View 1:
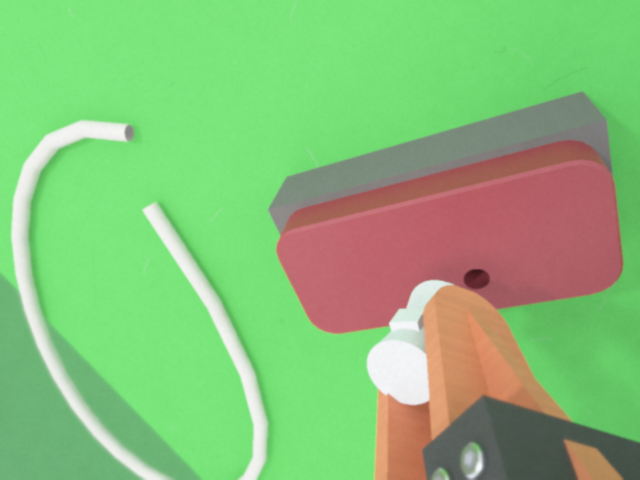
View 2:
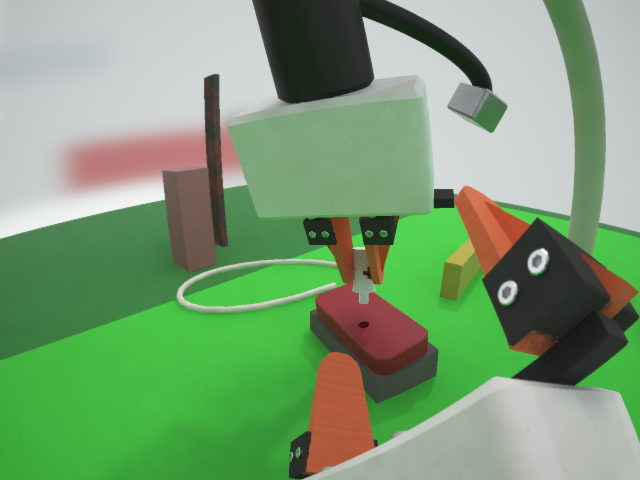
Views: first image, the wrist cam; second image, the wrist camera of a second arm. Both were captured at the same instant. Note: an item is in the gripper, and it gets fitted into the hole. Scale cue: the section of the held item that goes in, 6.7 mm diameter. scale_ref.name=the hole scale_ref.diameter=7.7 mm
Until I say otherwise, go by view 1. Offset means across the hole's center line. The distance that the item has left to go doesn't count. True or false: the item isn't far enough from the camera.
True
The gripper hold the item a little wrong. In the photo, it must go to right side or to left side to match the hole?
Right side
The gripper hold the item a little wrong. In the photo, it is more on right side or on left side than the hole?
Left side
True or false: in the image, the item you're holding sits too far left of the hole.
True
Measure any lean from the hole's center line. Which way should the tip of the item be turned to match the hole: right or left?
Left
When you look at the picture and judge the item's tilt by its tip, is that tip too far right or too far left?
The tip is too far right.
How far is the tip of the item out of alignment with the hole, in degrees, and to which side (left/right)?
15 degrees, right
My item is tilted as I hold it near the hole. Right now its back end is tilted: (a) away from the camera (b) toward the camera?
b
